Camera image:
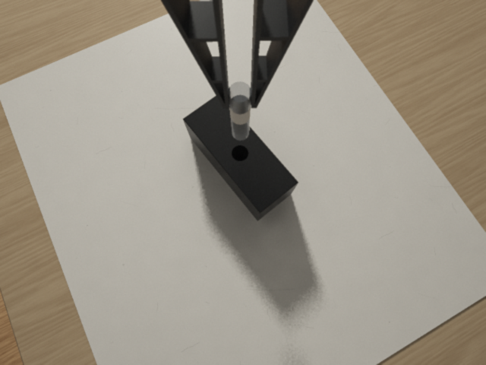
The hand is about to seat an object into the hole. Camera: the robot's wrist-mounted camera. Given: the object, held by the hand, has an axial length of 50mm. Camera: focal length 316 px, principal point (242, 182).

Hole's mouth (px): (240, 153)
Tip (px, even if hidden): (240, 132)
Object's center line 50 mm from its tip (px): (239, 92)
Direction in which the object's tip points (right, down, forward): [0.00, 0.23, 0.97]
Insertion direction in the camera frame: [0.00, 0.26, 0.96]
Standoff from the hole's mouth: 35.9 mm
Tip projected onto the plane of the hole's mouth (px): (240, 153)
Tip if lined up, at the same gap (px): (239, 132)
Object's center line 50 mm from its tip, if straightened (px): (239, 88)
